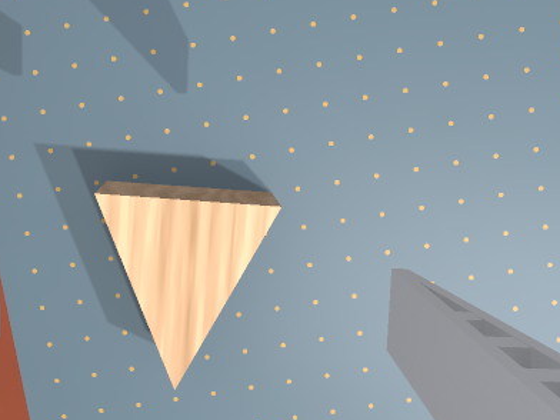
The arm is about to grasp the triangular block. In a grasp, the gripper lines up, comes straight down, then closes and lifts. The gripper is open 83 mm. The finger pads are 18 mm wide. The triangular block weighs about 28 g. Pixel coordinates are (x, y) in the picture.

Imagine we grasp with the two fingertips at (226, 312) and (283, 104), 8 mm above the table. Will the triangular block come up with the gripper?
No.
